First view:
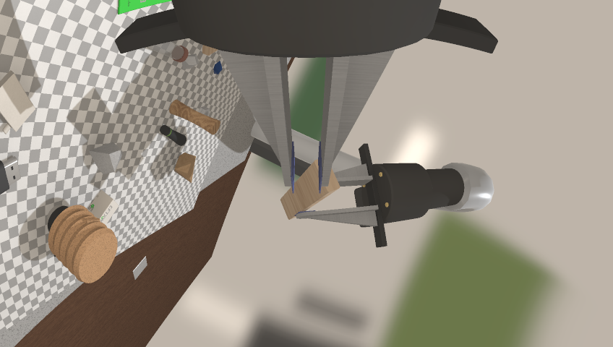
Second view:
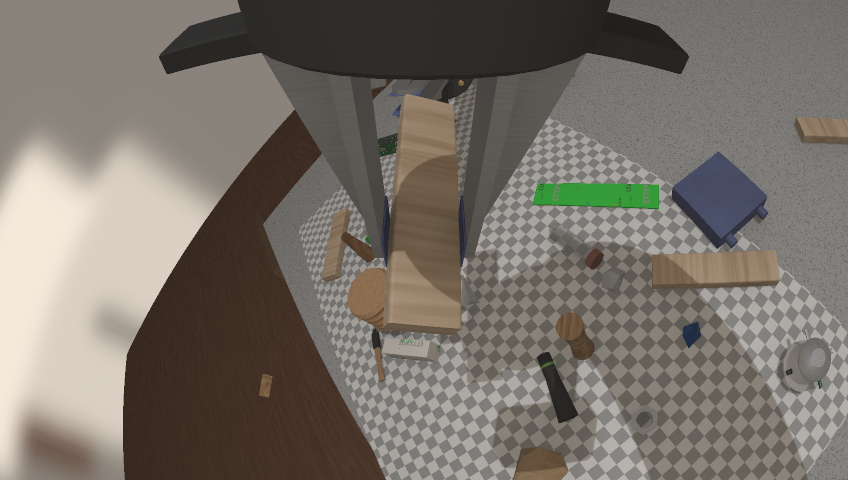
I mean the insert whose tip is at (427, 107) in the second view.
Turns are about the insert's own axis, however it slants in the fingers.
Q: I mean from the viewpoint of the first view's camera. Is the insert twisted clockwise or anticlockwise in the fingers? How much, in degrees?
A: Anticlockwise, 16.7 degrees
